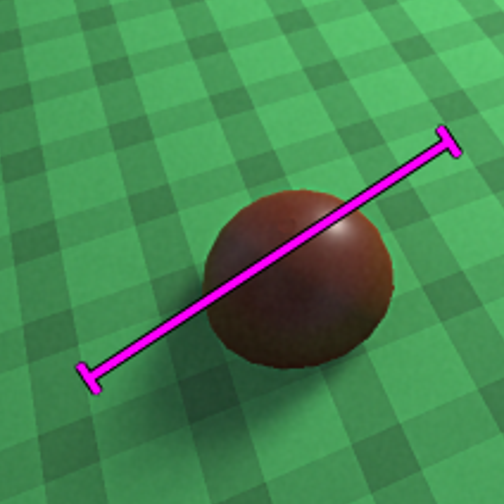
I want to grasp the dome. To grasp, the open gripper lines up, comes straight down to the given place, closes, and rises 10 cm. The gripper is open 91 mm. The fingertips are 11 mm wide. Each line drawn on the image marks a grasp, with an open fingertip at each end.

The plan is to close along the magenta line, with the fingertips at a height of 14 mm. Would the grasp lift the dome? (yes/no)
no
